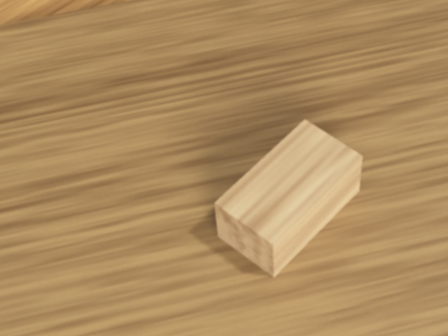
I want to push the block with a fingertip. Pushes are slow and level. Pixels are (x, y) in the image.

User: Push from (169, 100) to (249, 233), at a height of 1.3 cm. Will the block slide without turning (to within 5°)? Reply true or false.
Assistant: false
